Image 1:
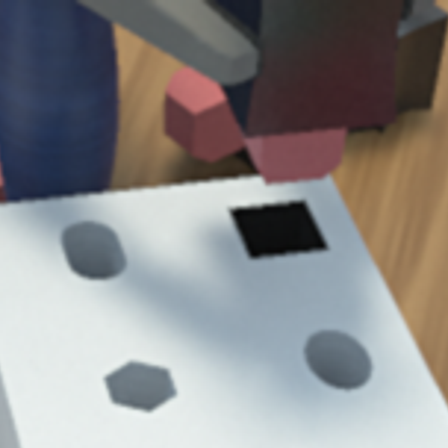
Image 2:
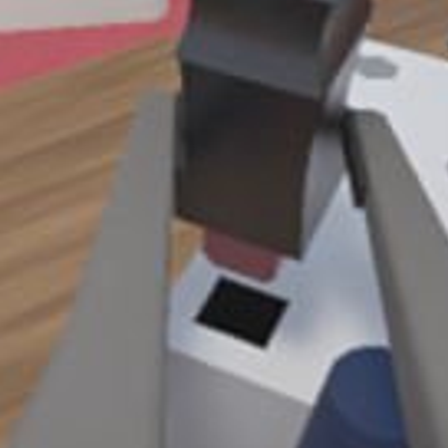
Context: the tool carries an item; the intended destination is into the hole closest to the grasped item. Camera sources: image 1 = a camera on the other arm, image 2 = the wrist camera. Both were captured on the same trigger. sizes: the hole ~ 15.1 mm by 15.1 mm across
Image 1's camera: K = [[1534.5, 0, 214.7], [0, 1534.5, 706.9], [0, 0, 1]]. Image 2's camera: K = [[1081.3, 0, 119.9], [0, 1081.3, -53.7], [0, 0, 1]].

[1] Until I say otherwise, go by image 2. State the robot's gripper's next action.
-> It's lined up and straight, so guide it straight in.
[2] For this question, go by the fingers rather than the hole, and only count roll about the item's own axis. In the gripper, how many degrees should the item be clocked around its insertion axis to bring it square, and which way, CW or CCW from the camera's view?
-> 22° CCW
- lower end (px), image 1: [285, 164]
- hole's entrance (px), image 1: [278, 229]
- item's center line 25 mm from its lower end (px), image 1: [301, 28]
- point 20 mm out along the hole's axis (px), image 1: [289, 131]
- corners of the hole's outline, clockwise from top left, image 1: [227, 208], [305, 199], [330, 250], [249, 260]
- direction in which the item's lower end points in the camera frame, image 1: [-0.07, 0.59, 0.80]
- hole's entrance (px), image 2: [242, 311]
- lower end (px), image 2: [249, 258]
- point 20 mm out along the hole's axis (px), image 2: [252, 230]
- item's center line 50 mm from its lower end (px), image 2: [278, 32]
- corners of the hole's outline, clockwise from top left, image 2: [220, 274], [290, 300], [265, 351], [191, 322]
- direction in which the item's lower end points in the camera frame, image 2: [-0.05, 0.90, 0.43]
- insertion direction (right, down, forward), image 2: [-0.05, 0.90, 0.42]
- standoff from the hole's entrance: 13.4 mm
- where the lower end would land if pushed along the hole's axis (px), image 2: [242, 311]
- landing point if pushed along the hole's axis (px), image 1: [278, 228]
